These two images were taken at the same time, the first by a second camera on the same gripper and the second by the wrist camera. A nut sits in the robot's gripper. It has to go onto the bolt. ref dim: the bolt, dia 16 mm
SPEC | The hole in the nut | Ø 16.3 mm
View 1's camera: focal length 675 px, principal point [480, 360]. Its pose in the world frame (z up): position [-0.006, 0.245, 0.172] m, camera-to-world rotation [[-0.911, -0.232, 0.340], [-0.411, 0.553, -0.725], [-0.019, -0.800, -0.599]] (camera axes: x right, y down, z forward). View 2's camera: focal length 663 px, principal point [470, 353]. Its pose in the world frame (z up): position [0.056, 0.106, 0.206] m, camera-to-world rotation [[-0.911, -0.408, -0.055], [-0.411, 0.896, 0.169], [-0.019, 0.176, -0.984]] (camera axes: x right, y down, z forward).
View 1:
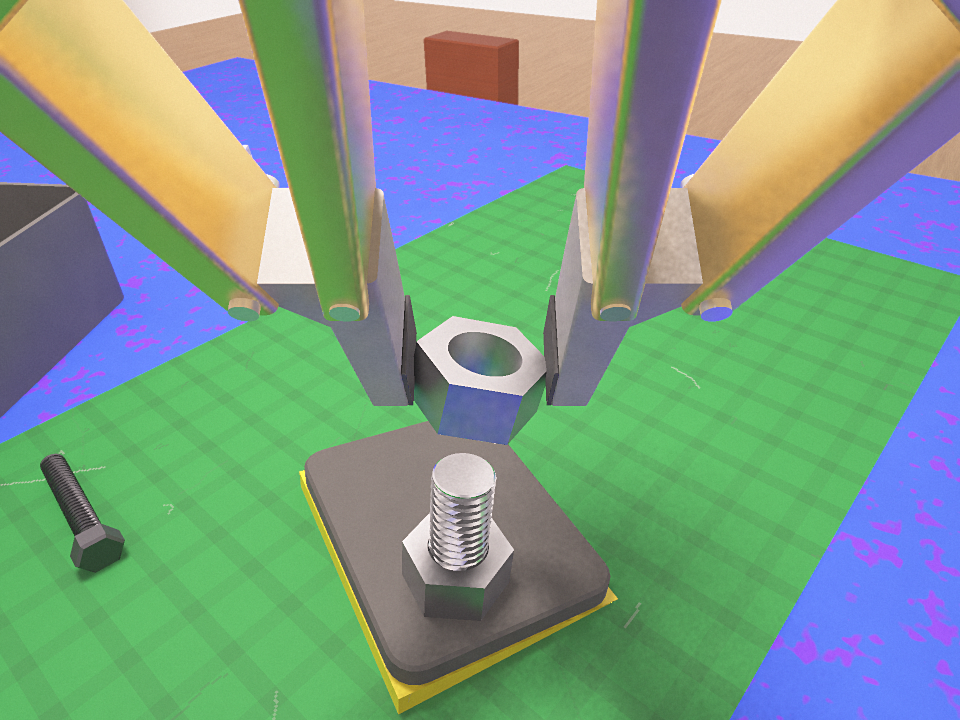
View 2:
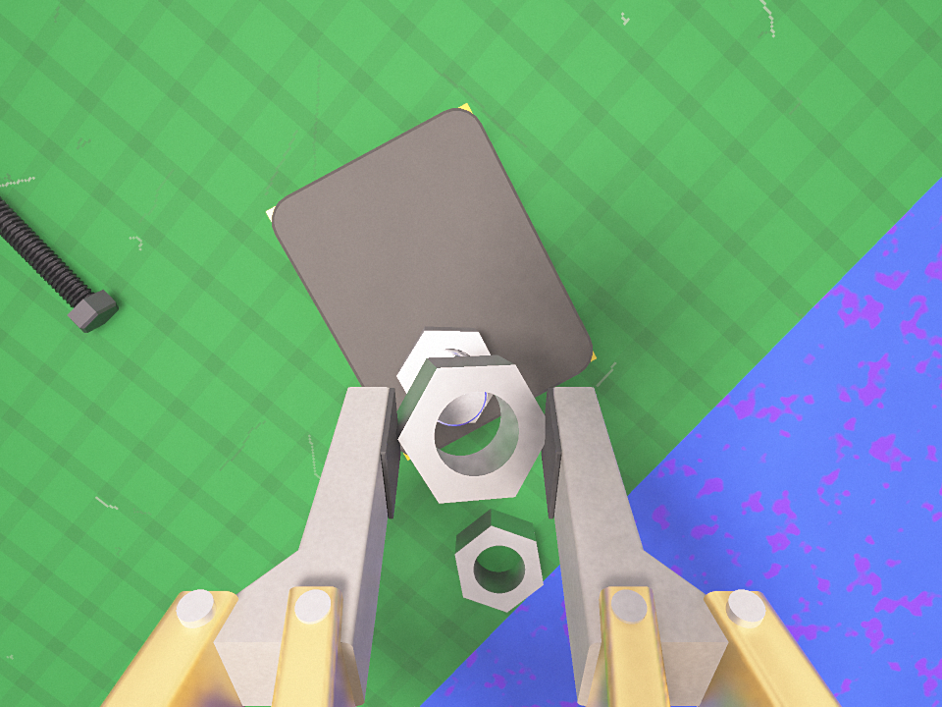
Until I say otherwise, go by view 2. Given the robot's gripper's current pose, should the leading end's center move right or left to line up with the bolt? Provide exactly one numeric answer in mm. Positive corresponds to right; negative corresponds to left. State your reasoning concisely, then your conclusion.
Leading end at [462, 417], bolt at [454, 395]
Gap along the axis ≈ 22.1 mm
Pushed straight on, it lands at [457, 396]
Its miss has a component of 2.4 px right
Scale that way ≈ 4.17 px/mm
Offset = 2.4 / 4.17 = 0.6 mm
So: -0.6
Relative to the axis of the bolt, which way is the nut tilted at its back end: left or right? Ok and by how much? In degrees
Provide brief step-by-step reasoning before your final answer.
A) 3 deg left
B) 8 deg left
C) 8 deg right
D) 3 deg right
Leading end at [462, 417]
10 mm back along its center line: [473, 429]
If it were straight, that would be at [465, 429]
The difference has a component of 7.2 px right
At about 5.2 px/mm, that's 7.2 / 5.2 = 1.4 mm
Its back end leans asin(1.4 / 10) = 8° that way, so its leading end points left
So: C
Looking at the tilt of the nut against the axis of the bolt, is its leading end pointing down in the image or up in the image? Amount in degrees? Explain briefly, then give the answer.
Leading end at [462, 417]
10 mm back along its center line: [473, 429]
If it were straight, that would be at [465, 429]
The difference has a component of 0.5 px down in the image
At about 5.1 px/mm, that's 0.5 / 5.1 = 0.1 mm
Its back end leans asin(0.1 / 10) = 1° that way, so its leading end points up in the image
So: 1 deg up
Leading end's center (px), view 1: [472, 402]
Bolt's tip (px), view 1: [464, 473]
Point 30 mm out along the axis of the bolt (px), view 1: [472, 372]
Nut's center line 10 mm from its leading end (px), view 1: [481, 366]
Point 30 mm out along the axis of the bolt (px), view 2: [462, 424]
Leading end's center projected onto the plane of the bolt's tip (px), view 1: [466, 474]
